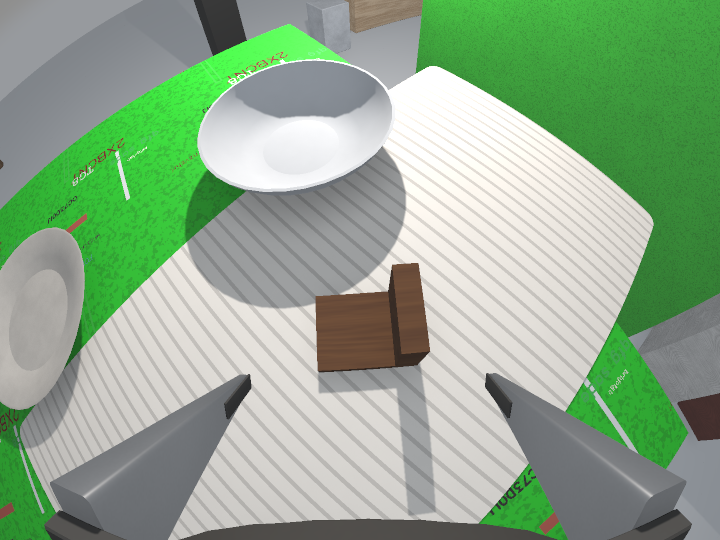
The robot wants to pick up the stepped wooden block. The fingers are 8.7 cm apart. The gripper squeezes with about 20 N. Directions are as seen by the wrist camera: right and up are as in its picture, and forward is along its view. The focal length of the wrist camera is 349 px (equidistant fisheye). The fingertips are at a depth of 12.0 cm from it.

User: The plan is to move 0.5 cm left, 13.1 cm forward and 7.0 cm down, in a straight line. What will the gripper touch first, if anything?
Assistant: The table

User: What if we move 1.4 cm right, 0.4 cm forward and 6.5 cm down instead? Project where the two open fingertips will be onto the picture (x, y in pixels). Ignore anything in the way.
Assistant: (300, 513) and (495, 506)

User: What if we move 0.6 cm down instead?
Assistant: (252, 397) and (484, 396)
